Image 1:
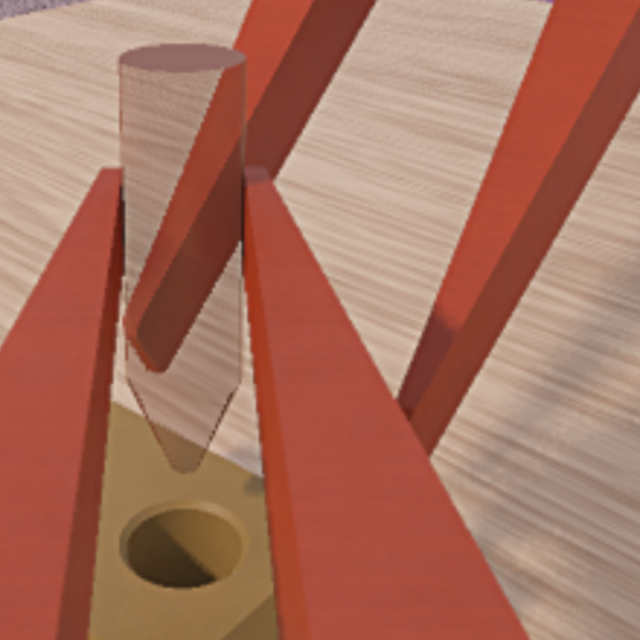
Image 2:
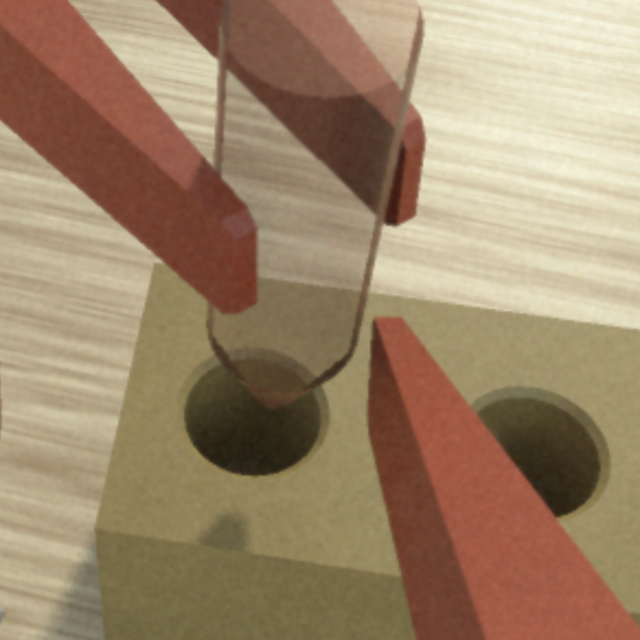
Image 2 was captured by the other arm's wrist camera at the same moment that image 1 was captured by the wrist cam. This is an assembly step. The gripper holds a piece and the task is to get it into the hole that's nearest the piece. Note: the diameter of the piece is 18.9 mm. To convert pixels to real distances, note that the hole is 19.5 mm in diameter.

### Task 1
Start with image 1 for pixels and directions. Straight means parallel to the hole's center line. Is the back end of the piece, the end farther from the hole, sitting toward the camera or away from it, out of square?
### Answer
Away from it

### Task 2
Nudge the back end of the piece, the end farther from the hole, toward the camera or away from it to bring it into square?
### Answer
Toward the camera

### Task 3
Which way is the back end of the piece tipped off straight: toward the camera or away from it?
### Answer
The back end is tipped away from the camera.

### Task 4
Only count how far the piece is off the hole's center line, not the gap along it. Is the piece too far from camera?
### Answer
Yes

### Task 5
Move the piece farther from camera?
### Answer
No

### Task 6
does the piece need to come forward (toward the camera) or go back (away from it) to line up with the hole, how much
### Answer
forward, 4.7 mm
